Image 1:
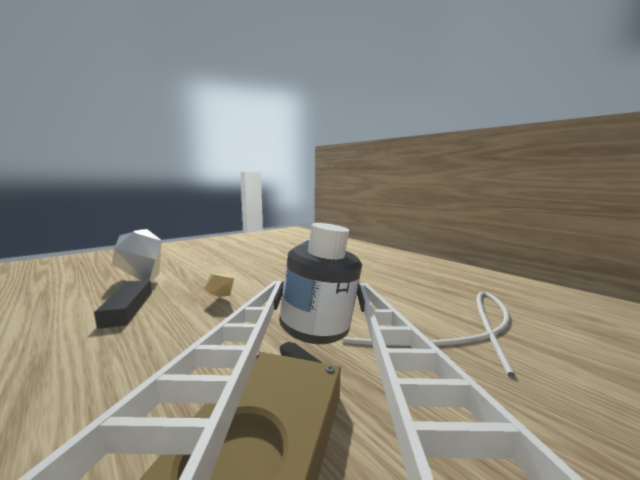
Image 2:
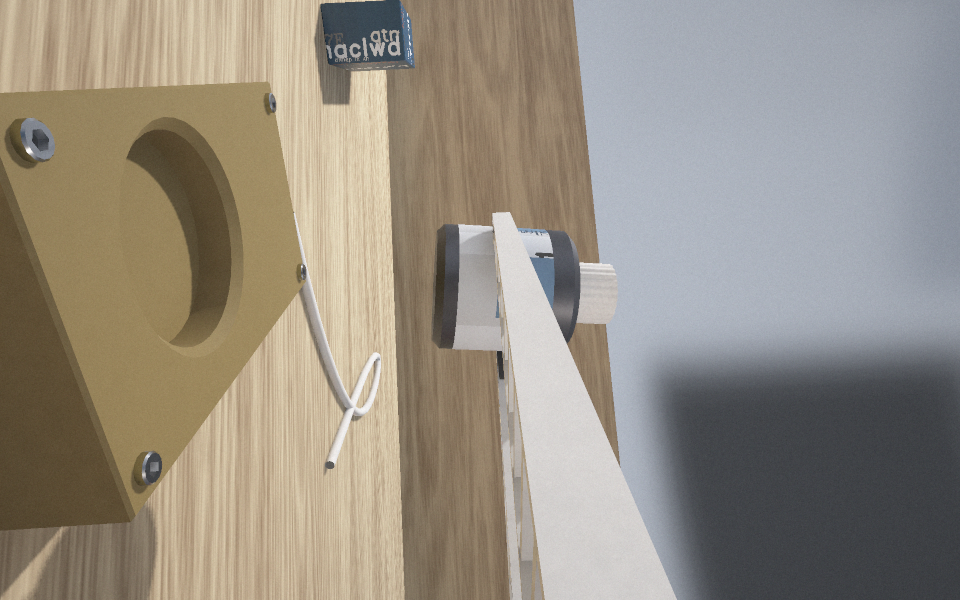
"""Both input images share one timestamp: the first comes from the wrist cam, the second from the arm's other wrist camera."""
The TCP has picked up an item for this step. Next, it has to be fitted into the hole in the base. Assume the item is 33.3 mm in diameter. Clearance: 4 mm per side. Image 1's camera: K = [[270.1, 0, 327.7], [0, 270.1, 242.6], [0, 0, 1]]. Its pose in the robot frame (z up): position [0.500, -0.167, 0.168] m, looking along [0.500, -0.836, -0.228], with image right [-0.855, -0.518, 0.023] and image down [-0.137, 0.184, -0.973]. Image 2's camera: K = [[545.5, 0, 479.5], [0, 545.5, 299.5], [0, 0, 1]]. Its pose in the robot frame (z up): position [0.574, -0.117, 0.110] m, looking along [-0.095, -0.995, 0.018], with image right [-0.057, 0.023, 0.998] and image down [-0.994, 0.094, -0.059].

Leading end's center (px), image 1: (314, 325)
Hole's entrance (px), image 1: (233, 450)
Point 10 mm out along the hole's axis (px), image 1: (231, 430)
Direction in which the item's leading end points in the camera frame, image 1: [-0.16, 0.96, 0.21]
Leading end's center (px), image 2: (434, 285)
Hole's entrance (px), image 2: (194, 240)
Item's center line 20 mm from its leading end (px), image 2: (508, 289)
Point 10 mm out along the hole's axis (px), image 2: (246, 237)
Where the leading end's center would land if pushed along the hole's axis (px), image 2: (271, 295)
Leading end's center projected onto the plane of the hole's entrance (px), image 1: (313, 402)
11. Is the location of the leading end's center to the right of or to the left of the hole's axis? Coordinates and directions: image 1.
Right
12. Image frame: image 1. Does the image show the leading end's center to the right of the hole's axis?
Yes
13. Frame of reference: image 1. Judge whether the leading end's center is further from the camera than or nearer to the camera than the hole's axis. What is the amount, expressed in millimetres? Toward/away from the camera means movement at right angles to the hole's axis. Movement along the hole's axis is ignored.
19 mm further
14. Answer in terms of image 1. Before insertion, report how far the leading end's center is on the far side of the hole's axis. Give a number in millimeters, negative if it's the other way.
19
